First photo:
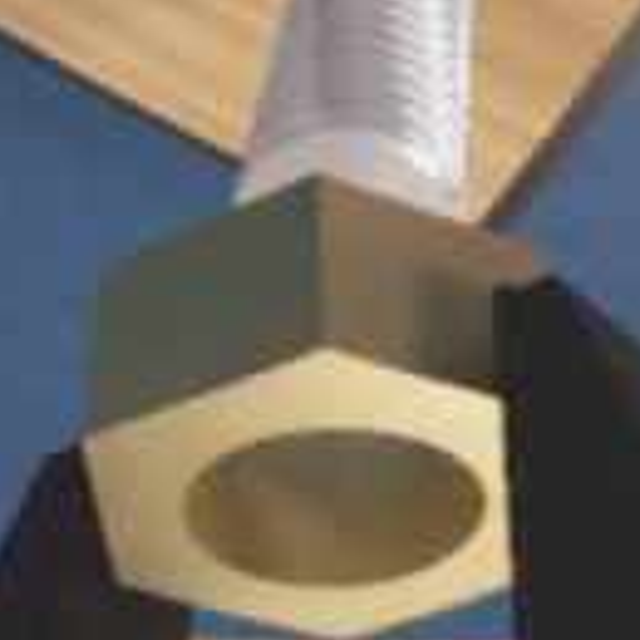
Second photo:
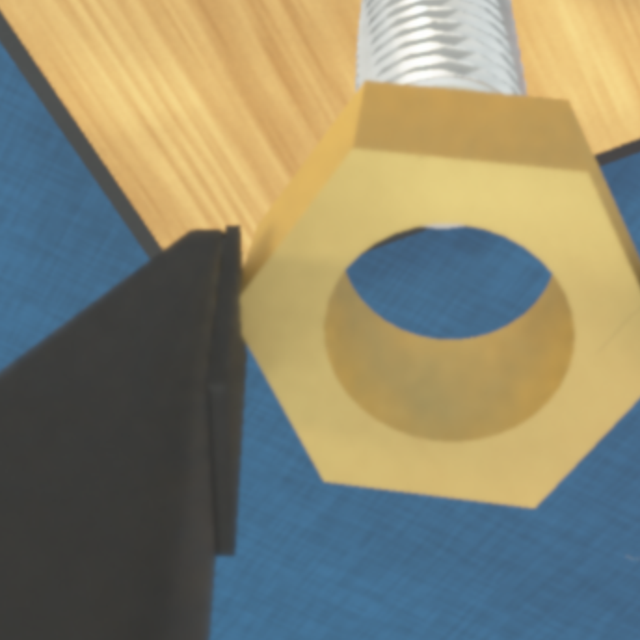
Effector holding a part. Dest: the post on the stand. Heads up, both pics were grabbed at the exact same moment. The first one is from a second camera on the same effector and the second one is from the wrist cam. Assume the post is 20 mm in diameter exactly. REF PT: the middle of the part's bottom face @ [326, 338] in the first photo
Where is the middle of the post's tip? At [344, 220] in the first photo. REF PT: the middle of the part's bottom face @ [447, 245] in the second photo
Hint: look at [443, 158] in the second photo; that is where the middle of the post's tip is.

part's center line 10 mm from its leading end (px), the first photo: [331, 438]
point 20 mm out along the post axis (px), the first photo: [320, 376]
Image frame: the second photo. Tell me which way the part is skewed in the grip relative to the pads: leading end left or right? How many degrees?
7 degrees right
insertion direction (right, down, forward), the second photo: [0.08, -0.50, 0.86]
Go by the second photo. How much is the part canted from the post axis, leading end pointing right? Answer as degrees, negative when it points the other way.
1
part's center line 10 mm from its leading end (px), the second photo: [447, 295]
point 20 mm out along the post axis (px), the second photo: [449, 274]
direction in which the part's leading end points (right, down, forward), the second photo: [0.12, -0.35, 0.93]
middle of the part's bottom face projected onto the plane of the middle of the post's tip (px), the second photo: [443, 158]
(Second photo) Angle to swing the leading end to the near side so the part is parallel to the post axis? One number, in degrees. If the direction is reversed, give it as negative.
10
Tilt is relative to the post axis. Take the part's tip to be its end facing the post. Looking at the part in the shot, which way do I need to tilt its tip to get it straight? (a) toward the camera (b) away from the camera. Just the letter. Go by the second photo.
a
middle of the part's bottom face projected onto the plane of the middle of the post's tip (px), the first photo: [345, 221]
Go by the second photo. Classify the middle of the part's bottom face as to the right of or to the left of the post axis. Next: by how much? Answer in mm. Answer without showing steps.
0.0 mm
